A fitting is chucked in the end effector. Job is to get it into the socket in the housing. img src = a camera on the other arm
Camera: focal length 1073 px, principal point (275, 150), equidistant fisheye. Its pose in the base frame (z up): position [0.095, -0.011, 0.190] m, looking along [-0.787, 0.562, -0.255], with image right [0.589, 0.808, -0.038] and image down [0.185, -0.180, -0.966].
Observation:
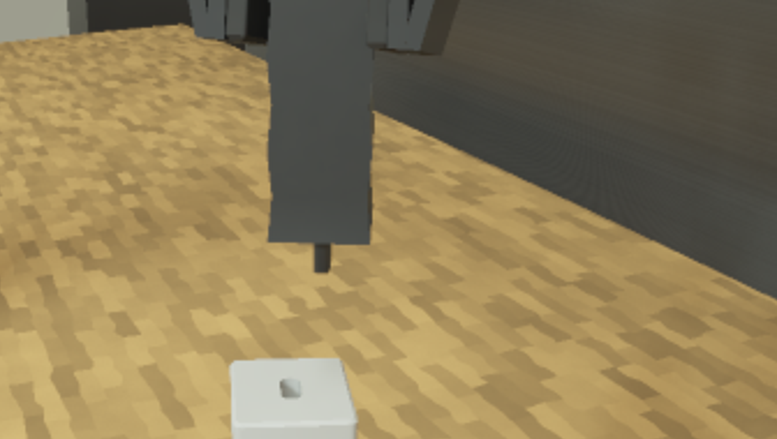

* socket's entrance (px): (290, 388)
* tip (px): (322, 267)
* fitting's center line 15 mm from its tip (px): (323, 124)
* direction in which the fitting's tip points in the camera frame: [0.00, 0.97, 0.26]
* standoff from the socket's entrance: 14.7 mm
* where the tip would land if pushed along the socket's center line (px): (320, 393)
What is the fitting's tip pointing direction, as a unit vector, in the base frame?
[-0.02, -0.03, -1.00]
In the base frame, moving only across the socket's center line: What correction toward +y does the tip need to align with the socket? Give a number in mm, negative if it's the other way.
-1.9
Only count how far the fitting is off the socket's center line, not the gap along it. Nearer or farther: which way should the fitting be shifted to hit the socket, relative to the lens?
Farther
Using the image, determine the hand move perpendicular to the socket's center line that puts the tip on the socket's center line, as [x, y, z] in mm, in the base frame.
[-2.9, -1.9, 0.1]
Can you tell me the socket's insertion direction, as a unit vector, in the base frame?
[-0.02, -0.03, -1.00]
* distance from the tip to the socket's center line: 3.4 mm
